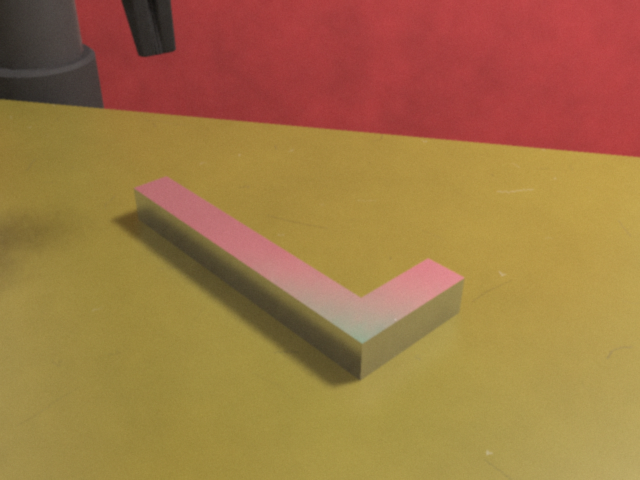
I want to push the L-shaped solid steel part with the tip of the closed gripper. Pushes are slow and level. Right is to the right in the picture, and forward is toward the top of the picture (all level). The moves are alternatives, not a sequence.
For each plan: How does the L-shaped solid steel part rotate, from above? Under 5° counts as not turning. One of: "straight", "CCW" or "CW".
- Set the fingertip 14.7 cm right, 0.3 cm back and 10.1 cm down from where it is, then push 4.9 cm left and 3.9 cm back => CW
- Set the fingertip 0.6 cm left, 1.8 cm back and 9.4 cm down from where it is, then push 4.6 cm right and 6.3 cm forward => CW
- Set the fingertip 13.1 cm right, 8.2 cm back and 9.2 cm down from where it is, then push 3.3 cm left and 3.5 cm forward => straight
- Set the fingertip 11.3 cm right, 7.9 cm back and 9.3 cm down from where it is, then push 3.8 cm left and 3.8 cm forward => straight
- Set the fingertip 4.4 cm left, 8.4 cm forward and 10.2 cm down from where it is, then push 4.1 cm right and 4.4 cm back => straight
